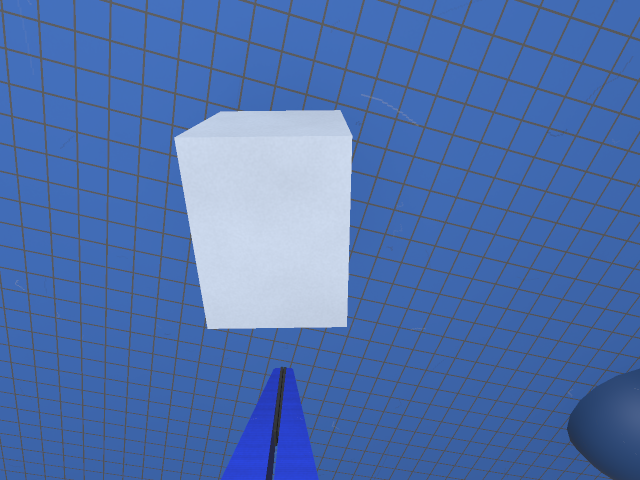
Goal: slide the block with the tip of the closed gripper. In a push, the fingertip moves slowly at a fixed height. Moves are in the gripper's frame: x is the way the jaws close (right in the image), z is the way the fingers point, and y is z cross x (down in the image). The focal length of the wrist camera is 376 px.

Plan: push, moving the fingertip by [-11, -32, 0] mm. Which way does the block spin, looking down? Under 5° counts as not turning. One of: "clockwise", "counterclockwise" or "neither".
clockwise

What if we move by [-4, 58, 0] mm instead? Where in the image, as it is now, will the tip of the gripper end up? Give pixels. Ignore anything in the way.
[278, 475]

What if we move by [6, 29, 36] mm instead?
[303, 361]

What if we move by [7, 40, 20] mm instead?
[305, 406]

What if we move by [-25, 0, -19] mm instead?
[198, 418]
